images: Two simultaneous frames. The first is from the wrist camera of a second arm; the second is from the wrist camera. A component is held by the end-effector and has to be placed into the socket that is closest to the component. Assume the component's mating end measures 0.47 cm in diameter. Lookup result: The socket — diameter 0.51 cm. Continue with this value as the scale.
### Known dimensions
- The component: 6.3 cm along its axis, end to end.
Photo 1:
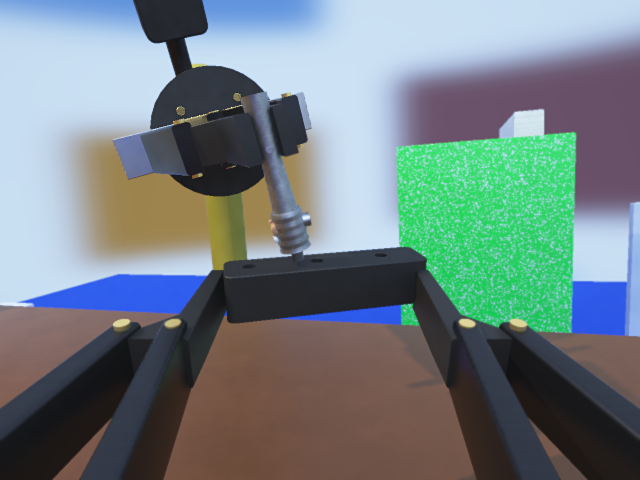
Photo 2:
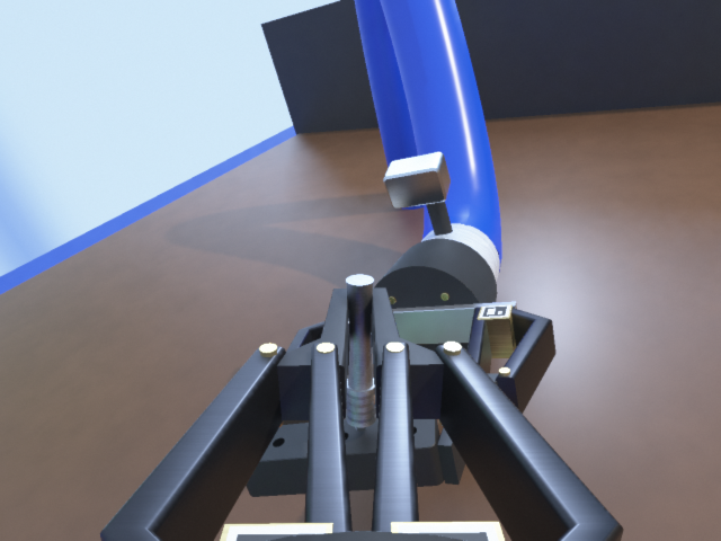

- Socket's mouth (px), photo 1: (316, 260)
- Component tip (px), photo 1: (298, 259)
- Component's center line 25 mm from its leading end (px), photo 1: (282, 199)
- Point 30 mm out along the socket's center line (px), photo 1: (315, 186)
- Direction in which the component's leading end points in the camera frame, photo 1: [0.23, 0.91, 0.33]
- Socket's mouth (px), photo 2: (342, 436)
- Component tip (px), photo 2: (361, 427)
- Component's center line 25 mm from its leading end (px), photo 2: (360, 373)
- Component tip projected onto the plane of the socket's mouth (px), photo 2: (362, 431)
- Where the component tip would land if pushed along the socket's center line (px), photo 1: (299, 264)
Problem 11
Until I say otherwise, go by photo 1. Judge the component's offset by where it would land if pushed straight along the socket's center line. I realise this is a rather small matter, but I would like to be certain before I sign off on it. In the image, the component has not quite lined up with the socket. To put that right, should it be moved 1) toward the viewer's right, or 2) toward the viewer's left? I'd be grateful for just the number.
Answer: 1
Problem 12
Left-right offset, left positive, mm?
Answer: 7.2 mm
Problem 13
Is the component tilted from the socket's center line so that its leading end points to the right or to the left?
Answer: Right
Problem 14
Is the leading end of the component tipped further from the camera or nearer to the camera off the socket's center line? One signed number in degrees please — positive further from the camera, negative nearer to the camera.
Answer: 4
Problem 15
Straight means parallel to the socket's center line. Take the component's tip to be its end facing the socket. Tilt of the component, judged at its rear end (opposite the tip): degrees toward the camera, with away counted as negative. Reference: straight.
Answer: 4°
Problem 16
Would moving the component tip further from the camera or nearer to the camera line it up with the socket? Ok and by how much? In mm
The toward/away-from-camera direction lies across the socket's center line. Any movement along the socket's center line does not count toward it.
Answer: 3.6 mm further
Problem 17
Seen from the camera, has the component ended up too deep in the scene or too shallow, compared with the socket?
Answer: Too shallow
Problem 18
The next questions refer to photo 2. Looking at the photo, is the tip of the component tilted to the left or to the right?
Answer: To the left.
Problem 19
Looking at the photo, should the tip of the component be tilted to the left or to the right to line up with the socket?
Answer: To the right.
